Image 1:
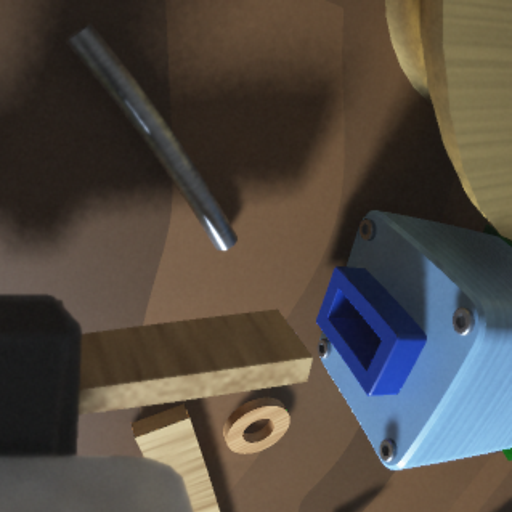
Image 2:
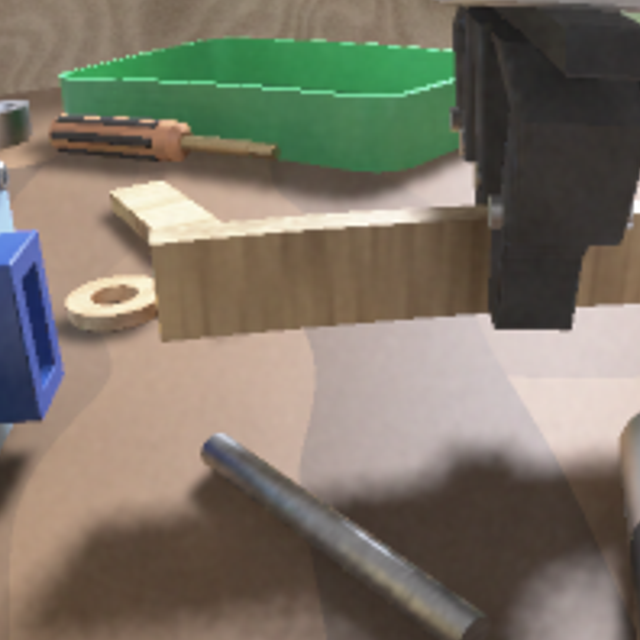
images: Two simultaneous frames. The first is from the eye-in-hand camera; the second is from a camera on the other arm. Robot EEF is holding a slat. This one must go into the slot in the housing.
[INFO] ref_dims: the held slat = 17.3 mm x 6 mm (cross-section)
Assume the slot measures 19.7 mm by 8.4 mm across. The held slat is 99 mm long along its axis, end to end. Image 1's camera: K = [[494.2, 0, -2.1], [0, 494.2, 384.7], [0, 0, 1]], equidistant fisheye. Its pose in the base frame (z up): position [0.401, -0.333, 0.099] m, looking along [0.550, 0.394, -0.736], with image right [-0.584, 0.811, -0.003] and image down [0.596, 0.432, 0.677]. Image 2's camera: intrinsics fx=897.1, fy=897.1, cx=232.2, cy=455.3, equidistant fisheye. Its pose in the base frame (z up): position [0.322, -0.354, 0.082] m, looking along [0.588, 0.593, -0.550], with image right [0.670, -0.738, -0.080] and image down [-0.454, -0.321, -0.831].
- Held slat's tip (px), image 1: (292, 343)
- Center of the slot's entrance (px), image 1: (352, 328)
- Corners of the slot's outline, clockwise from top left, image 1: (338, 289), (380, 340), (366, 370), (327, 317)
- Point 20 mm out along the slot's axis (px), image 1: (283, 327)
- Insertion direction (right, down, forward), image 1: [1.00, -0.03, -0.03]
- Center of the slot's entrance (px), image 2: (39, 325)
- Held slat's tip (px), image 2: (154, 286)
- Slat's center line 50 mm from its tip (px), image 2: (457, 261)
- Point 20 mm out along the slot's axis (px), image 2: (156, 317)
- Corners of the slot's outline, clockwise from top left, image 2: (35, 261), (55, 365), (43, 388), (22, 280)
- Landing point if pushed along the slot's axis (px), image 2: (34, 295)
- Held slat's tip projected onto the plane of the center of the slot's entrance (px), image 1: (363, 343)
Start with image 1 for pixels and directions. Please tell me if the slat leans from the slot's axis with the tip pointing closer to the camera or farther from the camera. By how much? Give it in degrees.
Closer, 6°
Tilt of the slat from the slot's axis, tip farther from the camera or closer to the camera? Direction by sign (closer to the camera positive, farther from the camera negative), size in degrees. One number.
6
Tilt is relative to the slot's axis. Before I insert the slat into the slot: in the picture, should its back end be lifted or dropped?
Lifted
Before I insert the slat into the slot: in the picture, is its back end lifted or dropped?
Dropped
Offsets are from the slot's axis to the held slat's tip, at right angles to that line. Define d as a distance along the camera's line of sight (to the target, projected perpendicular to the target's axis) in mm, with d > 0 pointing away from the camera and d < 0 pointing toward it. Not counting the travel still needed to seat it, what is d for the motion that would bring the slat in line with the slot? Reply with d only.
4.1
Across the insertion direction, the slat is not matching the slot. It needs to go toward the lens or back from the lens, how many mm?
Back from the lens, 4.1 mm.
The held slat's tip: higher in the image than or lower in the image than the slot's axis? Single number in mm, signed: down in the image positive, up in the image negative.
3.5
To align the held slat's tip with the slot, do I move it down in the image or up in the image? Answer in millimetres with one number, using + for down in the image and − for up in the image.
-3.5
